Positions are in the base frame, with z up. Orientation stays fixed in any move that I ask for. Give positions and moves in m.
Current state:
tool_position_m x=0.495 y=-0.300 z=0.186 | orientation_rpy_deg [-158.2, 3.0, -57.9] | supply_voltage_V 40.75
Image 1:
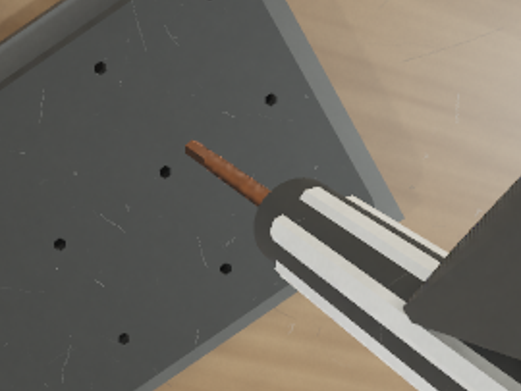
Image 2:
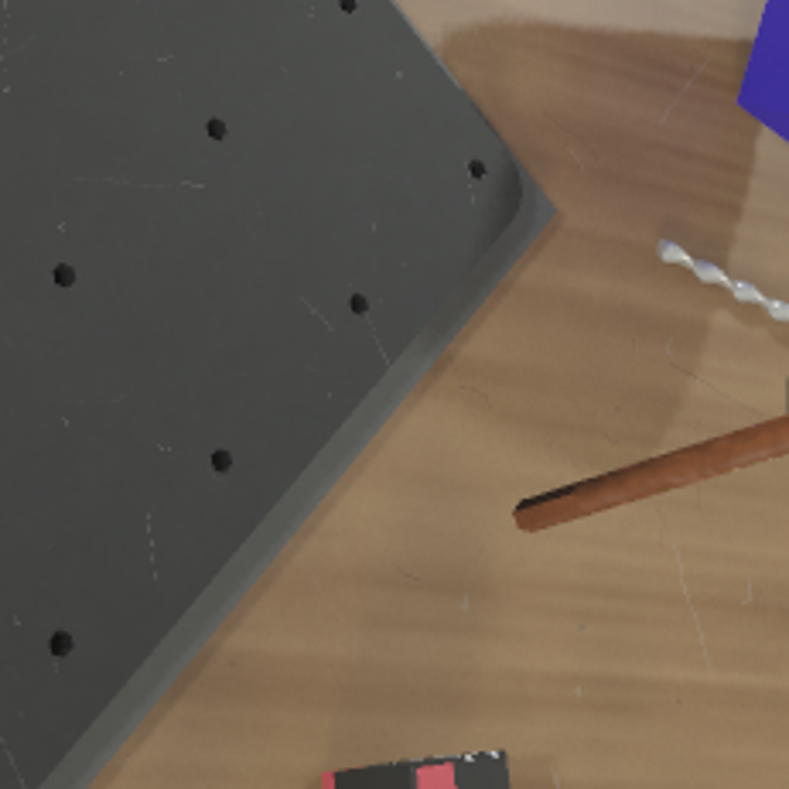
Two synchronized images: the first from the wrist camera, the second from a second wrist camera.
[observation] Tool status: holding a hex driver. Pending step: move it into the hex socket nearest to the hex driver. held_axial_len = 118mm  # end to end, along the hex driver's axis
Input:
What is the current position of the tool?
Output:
x=0.495 y=-0.300 z=0.186
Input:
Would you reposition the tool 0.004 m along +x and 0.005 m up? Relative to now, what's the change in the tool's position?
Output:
x=0.004 y=0.000 z=0.005
